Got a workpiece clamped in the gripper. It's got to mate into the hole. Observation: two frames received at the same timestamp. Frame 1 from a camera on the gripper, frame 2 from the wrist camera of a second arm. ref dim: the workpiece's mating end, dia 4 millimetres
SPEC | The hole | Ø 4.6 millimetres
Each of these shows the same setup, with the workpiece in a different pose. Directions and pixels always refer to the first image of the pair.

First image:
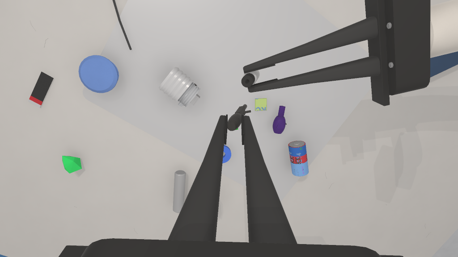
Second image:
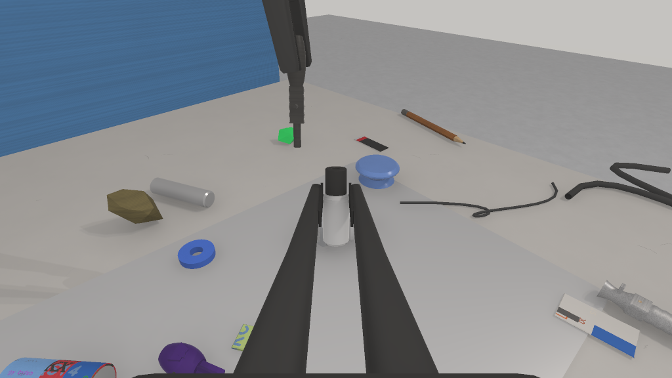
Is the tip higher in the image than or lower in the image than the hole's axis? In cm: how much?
Lower, 2.16 cm
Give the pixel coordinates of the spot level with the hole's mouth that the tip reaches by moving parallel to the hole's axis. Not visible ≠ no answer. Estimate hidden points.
[246, 103]

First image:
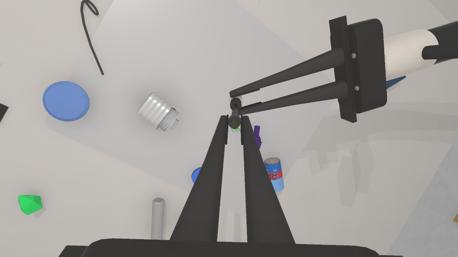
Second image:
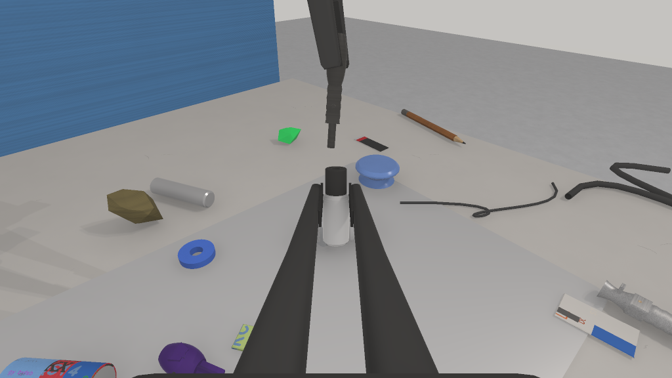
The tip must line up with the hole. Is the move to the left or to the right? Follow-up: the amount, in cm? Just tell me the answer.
0.00 cm
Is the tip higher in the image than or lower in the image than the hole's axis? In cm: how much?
Lower, 0.28 cm
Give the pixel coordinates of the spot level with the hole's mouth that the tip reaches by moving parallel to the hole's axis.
[235, 108]

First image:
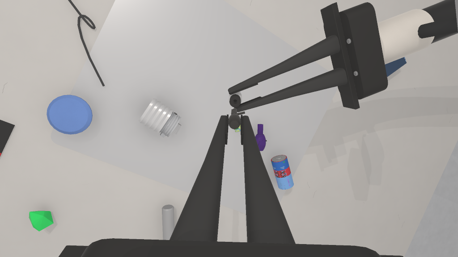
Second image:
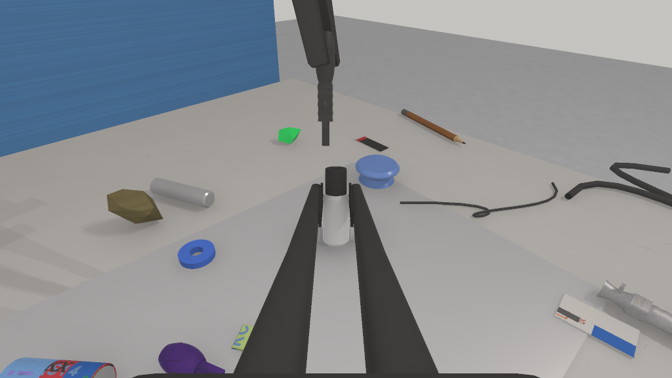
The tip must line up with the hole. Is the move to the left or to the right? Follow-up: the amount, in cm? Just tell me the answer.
Right, 0.03 cm
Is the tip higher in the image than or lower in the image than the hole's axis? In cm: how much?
Lower, 0.59 cm
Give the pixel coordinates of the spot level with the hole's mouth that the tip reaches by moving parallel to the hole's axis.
[234, 107]

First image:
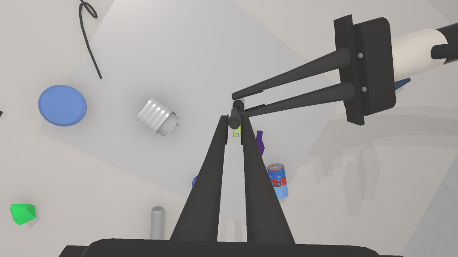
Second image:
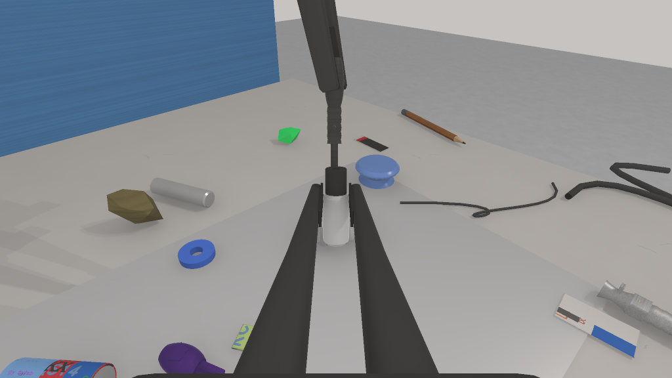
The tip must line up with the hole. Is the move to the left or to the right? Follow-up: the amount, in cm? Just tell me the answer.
Right, 0.36 cm
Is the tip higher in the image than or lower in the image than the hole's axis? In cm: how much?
Lower, 0.19 cm
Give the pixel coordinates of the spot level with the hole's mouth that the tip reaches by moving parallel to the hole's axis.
[234, 109]

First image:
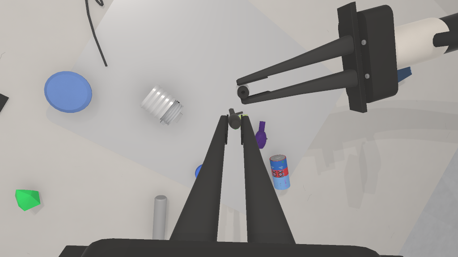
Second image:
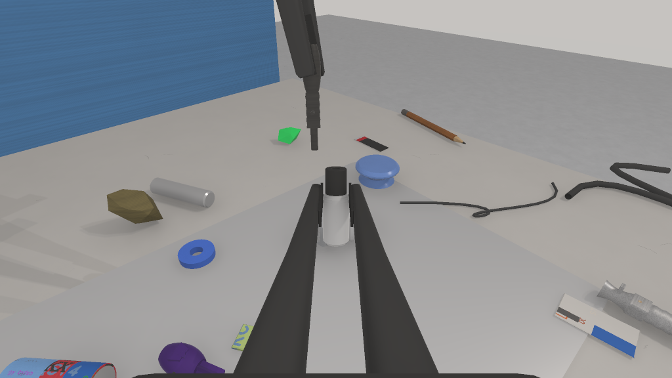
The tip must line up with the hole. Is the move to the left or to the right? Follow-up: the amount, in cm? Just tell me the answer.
Right, 1.19 cm
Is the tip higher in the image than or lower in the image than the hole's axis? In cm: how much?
Lower, 1.56 cm
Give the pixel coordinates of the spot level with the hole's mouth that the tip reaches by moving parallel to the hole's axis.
[231, 108]
